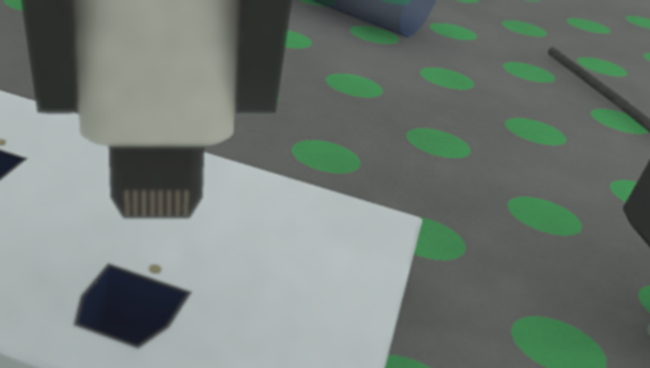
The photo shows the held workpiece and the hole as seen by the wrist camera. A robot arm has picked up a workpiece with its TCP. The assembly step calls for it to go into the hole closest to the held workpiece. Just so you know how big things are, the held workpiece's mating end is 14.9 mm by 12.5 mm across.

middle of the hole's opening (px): [128, 305]

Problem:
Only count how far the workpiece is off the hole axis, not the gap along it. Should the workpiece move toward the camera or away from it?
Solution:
toward
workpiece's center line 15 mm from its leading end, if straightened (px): [172, 90]

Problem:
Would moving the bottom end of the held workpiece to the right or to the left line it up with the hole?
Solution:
left

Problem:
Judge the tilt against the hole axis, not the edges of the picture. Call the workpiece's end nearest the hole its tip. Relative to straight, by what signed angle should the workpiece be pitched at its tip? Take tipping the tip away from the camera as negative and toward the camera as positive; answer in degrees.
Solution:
-4.4°

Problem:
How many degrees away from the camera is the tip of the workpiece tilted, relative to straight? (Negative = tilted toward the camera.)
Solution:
-4.4°
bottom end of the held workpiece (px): [156, 194]
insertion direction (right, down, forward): [-0.13, 0.78, 0.62]
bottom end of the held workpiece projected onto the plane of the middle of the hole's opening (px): [141, 290]

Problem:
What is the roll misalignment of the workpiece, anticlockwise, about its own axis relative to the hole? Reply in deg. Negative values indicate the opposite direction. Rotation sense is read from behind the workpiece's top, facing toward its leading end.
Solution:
21.3

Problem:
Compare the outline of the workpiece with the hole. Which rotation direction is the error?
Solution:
Counterclockwise
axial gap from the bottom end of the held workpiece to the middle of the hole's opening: 16.3 mm
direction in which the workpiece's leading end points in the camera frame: [0.00, 0.83, 0.55]

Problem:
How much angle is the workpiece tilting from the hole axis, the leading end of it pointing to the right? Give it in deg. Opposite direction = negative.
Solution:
7.9

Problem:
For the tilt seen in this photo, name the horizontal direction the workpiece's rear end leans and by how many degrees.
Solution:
Left, 7.9°
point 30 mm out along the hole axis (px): [156, 112]
